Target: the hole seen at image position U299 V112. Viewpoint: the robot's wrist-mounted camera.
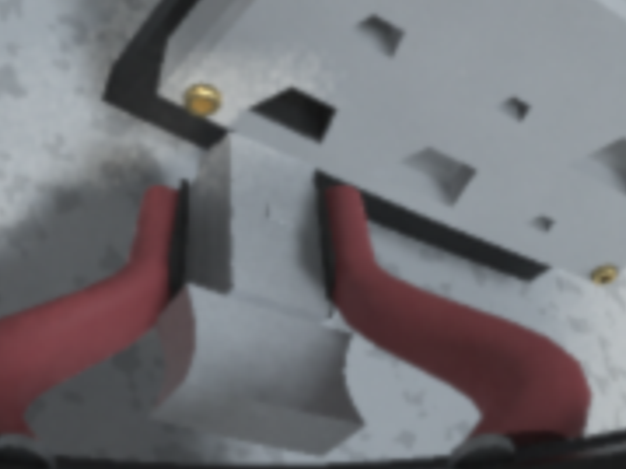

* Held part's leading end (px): [247, 155]
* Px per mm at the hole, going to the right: 6.5
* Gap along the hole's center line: 11 mm
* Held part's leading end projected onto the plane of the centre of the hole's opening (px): [252, 102]
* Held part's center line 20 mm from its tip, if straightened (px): [236, 272]
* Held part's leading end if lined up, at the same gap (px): [297, 165]
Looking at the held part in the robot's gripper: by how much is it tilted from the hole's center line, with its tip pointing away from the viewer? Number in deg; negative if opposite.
8
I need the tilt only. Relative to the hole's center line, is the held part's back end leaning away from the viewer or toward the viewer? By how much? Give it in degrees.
8° toward
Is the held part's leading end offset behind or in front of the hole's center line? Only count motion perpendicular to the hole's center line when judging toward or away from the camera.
In front
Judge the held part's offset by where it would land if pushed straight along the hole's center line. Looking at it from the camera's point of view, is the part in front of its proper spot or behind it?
front
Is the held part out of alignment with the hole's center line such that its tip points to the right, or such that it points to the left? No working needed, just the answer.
Left
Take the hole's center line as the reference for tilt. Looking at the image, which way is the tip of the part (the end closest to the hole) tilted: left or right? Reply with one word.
left
